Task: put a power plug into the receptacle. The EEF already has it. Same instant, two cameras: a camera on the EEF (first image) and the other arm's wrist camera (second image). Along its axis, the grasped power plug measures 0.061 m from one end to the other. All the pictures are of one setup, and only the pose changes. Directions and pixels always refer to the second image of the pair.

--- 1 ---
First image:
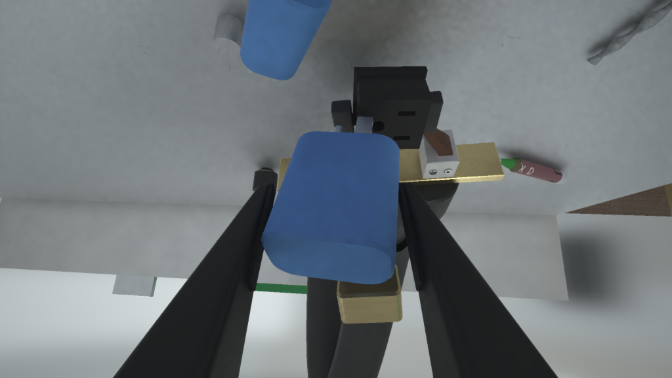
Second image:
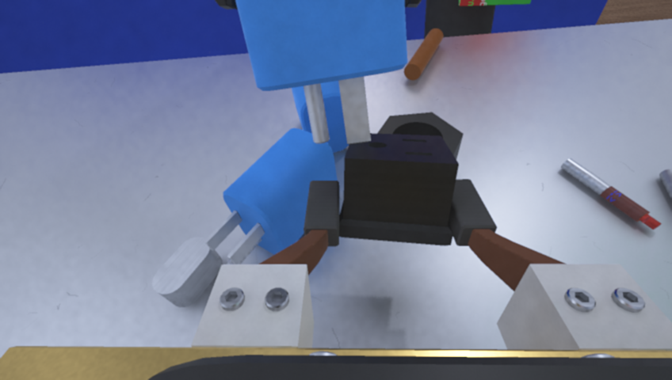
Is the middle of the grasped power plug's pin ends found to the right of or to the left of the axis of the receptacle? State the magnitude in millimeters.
Left, 16.2 mm
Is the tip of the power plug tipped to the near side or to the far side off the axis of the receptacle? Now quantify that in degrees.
0 degrees
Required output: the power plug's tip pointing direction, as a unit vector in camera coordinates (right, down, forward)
[0.15, 0.90, 0.40]

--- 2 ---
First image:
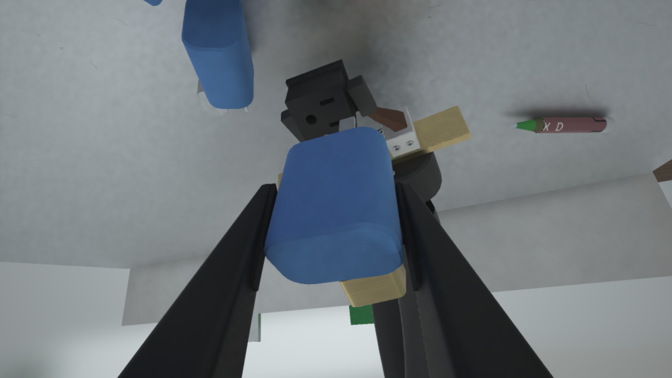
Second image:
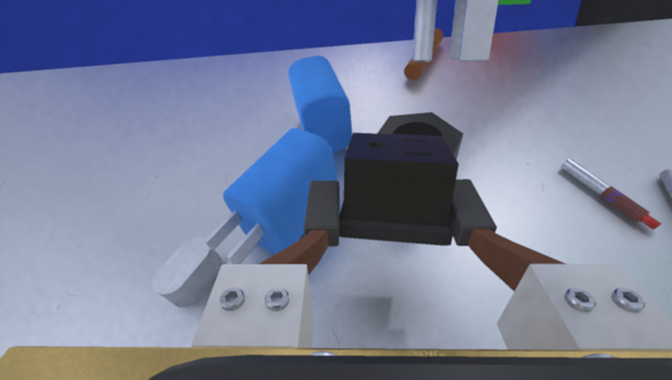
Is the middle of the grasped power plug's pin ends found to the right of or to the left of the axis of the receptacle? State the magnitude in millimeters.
Right, 9.7 mm
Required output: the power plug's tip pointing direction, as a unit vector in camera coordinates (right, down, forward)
[0.03, 0.90, 0.42]
